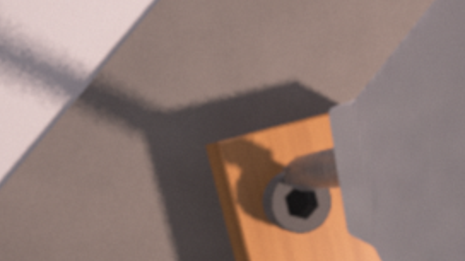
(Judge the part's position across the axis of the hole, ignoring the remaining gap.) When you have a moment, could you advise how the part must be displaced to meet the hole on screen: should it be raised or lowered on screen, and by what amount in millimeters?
Lowered, 7 mm
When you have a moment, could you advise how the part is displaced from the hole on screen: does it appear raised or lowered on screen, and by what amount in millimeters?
Raised, 7 mm
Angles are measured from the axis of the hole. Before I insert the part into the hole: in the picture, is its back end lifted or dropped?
Lifted
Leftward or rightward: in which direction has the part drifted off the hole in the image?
Leftward
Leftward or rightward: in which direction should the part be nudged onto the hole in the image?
Rightward
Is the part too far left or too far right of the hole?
left
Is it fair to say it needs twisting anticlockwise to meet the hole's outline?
Yes
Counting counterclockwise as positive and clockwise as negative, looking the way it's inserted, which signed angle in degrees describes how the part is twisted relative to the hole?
-6°
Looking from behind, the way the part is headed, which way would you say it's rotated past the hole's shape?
Clockwise.
